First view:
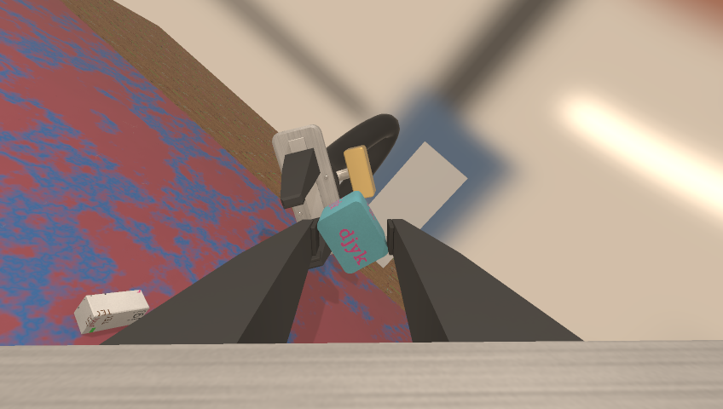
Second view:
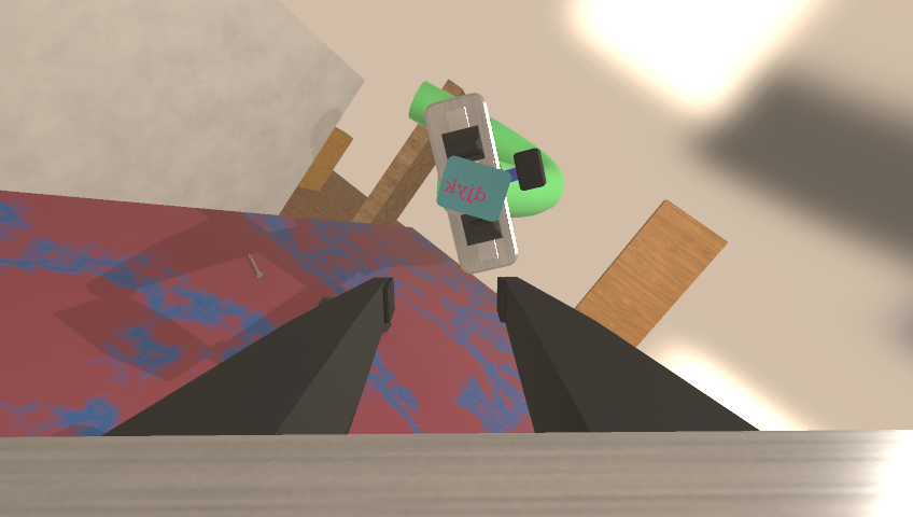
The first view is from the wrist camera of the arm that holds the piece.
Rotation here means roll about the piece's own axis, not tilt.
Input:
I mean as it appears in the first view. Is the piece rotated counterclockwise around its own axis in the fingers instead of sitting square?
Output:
yes
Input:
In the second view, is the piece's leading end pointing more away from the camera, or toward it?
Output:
toward
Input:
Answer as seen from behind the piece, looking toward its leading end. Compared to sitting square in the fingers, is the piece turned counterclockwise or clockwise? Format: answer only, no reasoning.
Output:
counterclockwise
